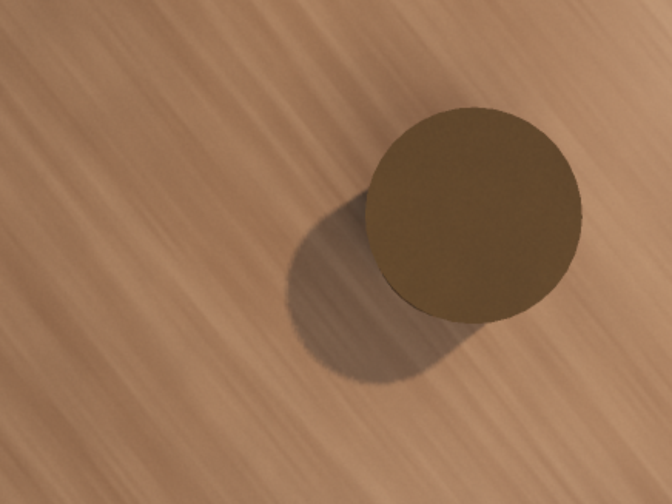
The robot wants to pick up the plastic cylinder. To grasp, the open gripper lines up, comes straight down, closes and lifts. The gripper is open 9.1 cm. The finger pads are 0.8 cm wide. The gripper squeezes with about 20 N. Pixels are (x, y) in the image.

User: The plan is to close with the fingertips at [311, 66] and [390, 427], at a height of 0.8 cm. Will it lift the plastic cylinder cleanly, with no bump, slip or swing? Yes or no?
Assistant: No
